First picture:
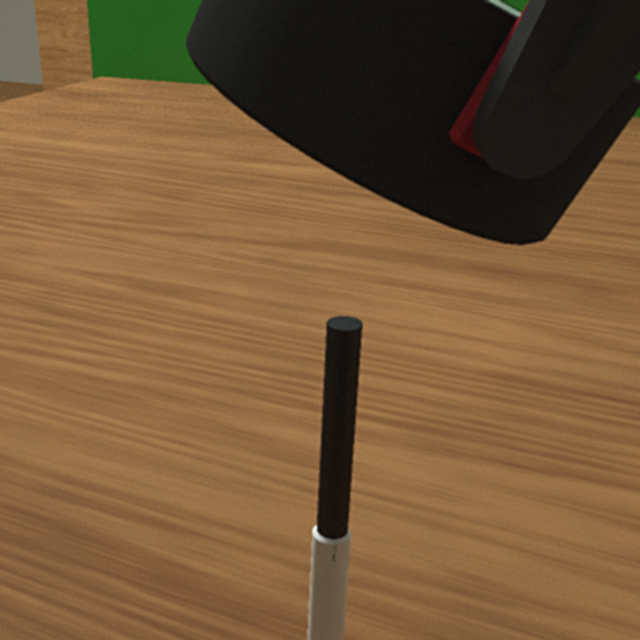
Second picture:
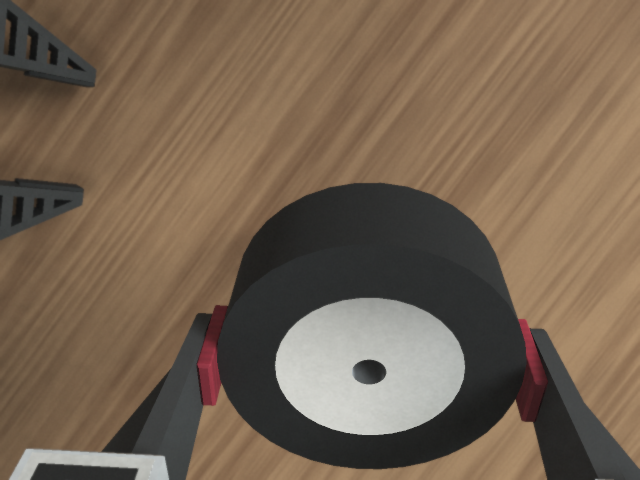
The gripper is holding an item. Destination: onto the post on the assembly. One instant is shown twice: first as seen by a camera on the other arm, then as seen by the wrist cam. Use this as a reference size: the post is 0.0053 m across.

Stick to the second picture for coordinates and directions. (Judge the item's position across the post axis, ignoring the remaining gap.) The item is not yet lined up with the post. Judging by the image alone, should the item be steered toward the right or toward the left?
Toward the right
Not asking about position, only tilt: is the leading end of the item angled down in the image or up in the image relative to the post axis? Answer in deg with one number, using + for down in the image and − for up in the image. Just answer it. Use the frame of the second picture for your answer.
-25
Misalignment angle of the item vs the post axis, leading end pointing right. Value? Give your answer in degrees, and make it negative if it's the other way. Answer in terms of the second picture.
+8
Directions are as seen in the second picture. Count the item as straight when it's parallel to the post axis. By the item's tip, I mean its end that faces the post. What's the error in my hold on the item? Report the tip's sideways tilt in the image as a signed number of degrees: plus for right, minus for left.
8°
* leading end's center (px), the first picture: (367, 136)
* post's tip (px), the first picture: (344, 322)
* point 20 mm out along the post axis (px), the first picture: (352, 187)
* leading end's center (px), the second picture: (367, 297)
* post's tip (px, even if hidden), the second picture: (372, 271)
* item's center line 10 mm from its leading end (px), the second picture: (368, 332)
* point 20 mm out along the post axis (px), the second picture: (390, 289)
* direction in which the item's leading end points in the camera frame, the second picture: [0.05, -0.55, 0.84]
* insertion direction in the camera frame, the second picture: [-0.10, -0.15, 0.98]
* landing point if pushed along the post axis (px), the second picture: (347, 270)
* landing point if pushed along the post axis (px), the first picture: (354, 340)
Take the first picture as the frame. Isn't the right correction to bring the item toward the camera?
No
